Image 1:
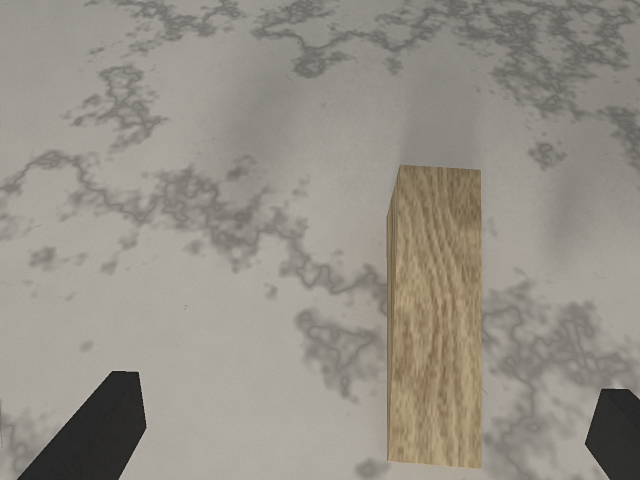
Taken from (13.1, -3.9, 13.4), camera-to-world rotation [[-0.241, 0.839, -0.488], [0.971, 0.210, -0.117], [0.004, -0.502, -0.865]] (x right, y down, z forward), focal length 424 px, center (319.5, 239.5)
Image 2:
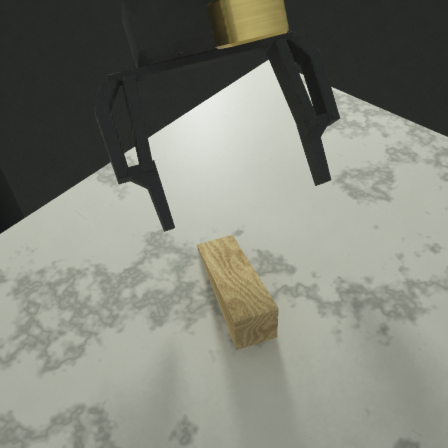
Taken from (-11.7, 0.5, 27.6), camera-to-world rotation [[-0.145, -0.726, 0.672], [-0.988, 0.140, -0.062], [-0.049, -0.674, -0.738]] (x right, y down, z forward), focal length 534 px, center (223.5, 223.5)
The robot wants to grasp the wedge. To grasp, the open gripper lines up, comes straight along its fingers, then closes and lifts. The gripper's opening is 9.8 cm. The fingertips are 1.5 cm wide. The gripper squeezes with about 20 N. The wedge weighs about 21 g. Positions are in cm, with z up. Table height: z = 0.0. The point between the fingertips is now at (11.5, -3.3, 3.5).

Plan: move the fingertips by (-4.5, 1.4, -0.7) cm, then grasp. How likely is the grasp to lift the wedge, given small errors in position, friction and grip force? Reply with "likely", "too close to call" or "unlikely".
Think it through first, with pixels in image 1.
Open fingertips: (269, 252) and (621, 263)
Their height above the table: 2.9 cm
Way in: clear.
Between the pads: nothing. They close 0.5 cm short of it.
Answer: unlikely

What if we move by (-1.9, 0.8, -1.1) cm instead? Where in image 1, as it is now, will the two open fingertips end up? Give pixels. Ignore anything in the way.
(217, 342) and (593, 355)
